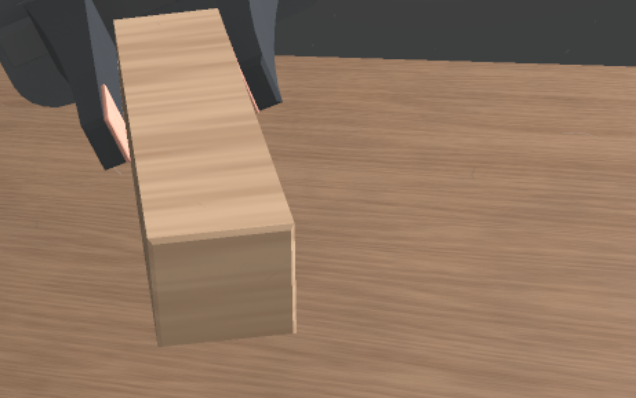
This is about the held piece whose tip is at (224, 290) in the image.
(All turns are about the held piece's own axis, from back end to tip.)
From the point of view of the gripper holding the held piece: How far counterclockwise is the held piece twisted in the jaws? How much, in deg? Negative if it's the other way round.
18
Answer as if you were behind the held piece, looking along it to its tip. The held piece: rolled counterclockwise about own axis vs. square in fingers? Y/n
Yes
